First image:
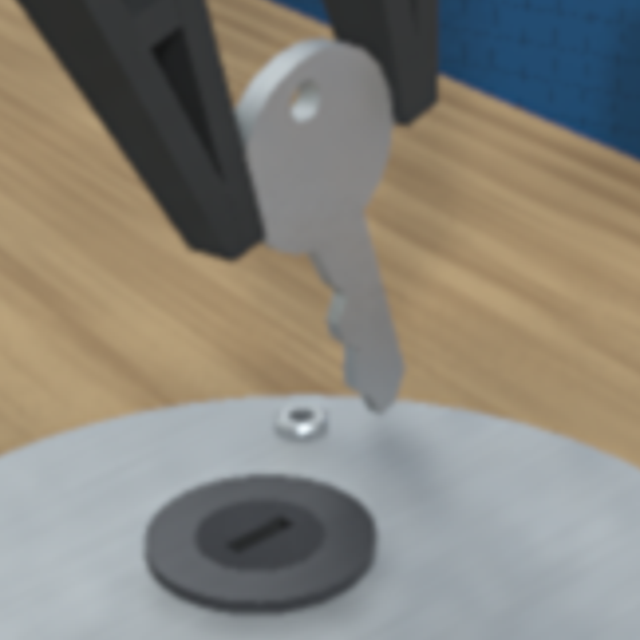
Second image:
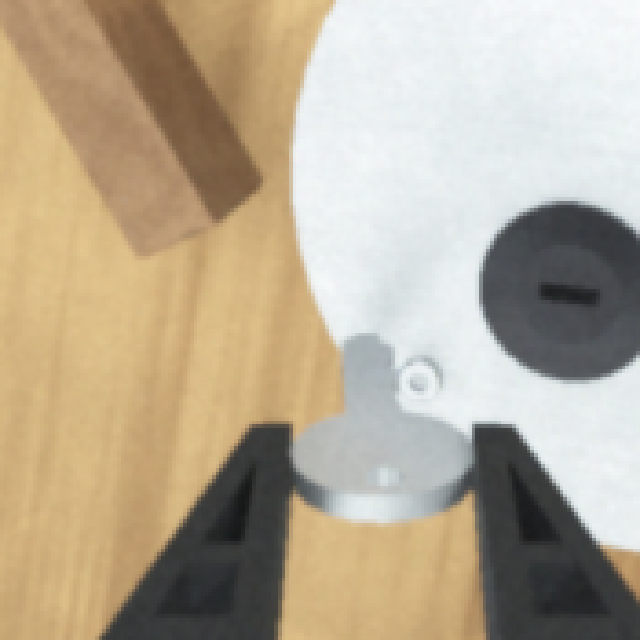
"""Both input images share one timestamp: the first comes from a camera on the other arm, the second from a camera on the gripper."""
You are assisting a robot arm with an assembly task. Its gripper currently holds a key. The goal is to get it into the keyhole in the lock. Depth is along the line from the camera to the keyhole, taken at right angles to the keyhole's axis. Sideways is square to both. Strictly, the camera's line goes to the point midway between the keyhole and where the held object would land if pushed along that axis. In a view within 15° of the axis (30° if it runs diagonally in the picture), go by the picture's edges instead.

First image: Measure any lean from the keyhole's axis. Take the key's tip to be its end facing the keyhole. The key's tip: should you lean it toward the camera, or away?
toward
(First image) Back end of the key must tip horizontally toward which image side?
Right
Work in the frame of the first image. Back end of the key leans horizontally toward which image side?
Left
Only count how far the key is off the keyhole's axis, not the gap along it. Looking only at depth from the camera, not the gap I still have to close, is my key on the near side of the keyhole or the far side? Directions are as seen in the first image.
It's on the far side.
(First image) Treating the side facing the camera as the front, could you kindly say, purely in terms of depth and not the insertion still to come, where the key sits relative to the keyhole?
Behind it
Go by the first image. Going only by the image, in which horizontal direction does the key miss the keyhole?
Rightward
